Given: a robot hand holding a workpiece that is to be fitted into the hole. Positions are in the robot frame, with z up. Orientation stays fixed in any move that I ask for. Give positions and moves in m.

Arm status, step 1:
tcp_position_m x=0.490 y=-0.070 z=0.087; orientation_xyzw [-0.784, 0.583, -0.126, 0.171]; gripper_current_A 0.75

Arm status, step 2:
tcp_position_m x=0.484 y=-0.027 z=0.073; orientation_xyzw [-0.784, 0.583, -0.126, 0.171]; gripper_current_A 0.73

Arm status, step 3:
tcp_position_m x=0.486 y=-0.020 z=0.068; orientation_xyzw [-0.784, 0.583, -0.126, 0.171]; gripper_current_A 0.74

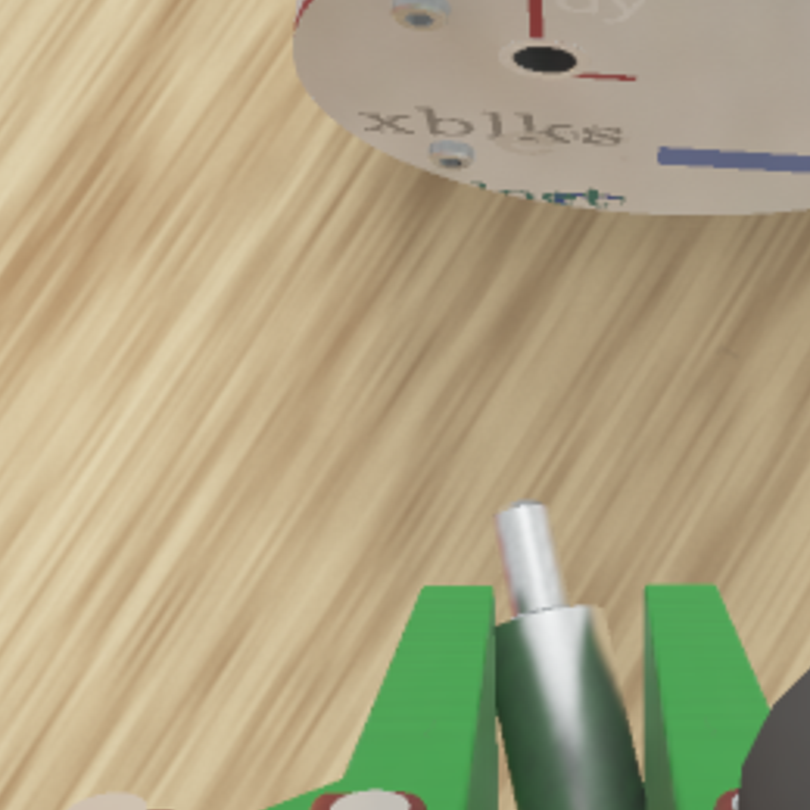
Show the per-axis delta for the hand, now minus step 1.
x=-0.004 y=0.050 z=-0.019
